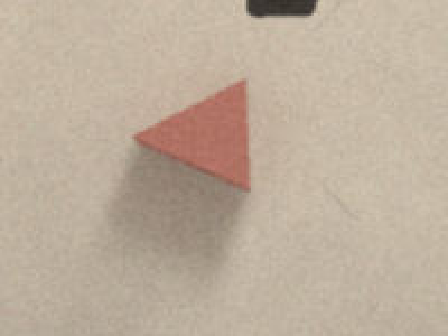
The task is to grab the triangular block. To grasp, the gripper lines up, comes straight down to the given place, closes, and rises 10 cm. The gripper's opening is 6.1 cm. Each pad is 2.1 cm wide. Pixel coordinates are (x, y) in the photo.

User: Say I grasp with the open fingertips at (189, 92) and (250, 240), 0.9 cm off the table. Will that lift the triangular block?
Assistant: Yes
